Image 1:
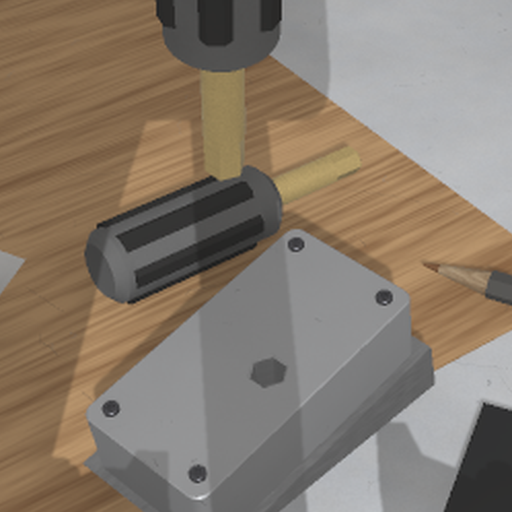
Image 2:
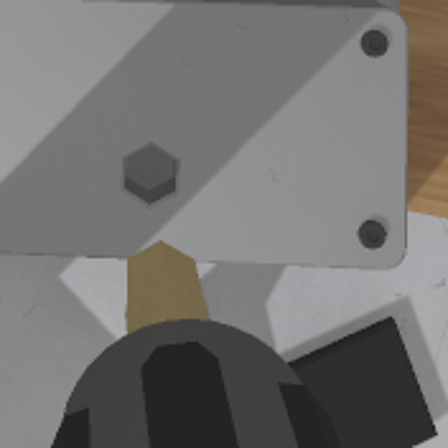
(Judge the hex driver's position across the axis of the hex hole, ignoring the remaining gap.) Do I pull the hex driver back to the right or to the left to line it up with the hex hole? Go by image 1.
right
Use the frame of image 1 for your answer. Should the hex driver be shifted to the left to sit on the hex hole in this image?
No
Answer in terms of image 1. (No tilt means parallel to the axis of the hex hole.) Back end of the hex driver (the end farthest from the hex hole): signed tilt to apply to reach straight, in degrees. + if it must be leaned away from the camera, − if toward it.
3°
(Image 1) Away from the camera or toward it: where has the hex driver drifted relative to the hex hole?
Away from it
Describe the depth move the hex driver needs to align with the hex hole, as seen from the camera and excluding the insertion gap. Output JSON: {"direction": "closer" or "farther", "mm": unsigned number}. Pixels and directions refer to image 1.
{"direction": "closer", "mm": 2}
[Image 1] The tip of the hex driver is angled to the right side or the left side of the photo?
It is angled to the left side.
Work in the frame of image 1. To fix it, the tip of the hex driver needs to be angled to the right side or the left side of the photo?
It needs to be angled to the right side.
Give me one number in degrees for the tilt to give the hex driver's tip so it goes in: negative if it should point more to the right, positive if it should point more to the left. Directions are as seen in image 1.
-6°
